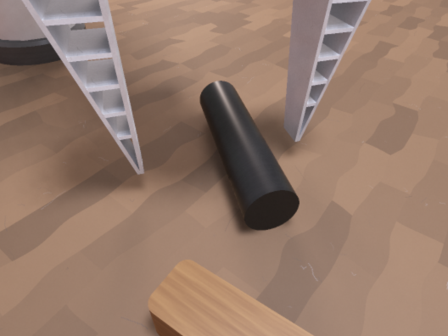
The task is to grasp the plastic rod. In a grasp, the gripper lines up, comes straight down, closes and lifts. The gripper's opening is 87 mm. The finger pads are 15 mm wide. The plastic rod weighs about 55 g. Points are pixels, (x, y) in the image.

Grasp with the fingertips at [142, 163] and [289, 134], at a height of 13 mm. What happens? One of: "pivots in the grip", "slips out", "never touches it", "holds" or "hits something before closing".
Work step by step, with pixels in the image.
Way in: clear.
The fingers overlap it by 14 mm from their tips.
Width at the pads: 26 mm
Once gripped, the pads press on it head-on.
Weight: about 55 g
Center of mass: [239, 142], 1 mm horizontally from the middle of where it's gripped
The pads can hold that.
Answer: holds
